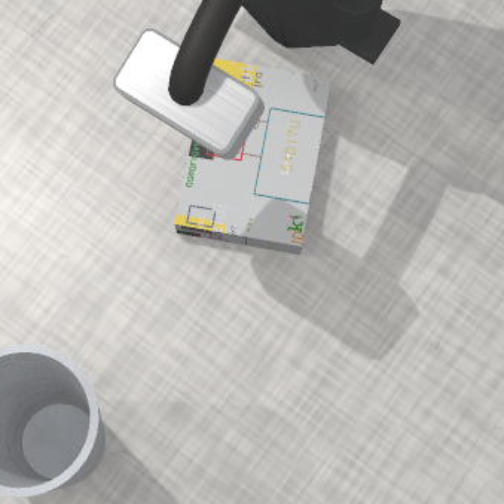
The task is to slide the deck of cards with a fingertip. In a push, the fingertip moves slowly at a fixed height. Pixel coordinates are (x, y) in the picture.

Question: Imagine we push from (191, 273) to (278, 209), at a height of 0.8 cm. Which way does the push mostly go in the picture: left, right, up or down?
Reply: right

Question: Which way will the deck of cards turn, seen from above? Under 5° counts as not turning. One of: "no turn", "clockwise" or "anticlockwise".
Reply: anticlockwise
